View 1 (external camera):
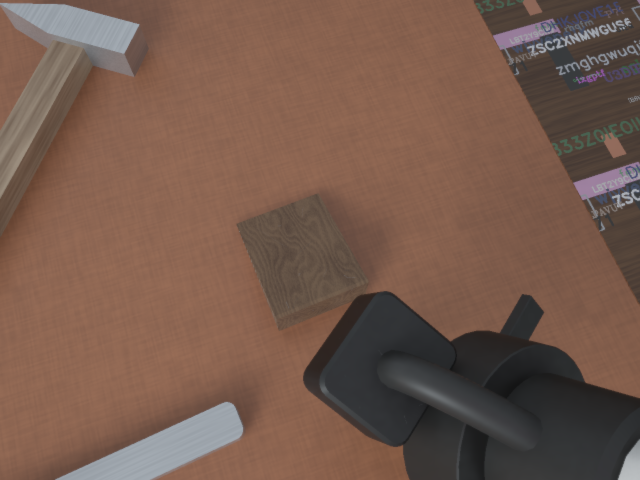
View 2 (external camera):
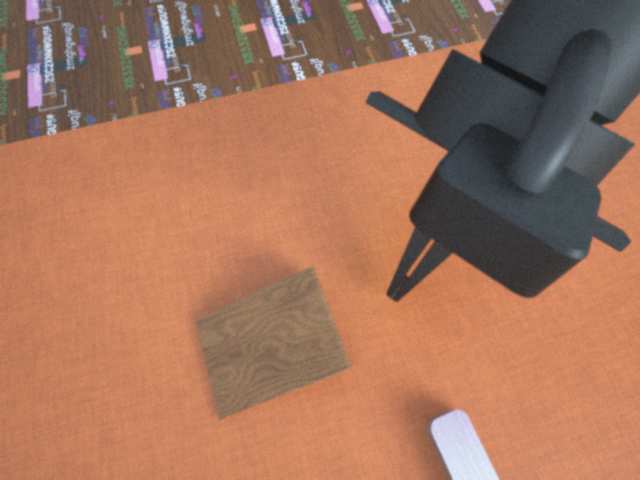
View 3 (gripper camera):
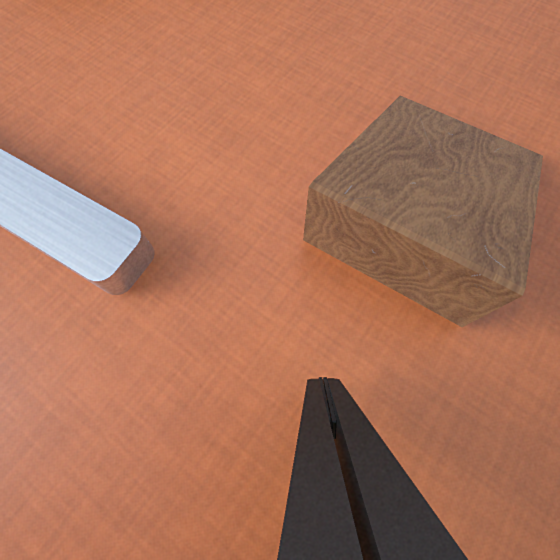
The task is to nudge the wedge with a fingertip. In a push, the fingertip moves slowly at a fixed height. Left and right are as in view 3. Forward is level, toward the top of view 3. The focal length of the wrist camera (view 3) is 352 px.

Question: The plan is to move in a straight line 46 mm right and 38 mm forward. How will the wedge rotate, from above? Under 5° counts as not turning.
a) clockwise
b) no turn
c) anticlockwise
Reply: c
